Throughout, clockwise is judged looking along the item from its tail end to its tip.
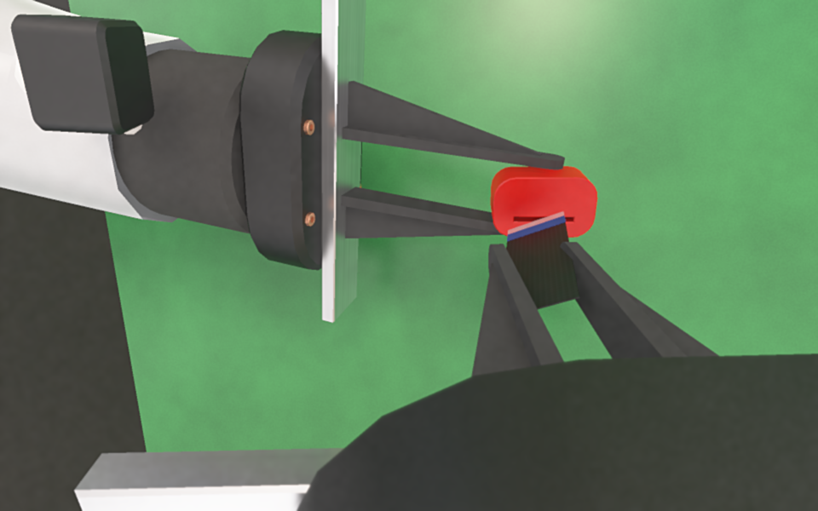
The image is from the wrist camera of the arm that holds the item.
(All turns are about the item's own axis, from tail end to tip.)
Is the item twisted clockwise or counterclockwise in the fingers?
Counterclockwise

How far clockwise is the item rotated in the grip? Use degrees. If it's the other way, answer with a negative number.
-24

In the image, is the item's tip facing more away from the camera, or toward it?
Away
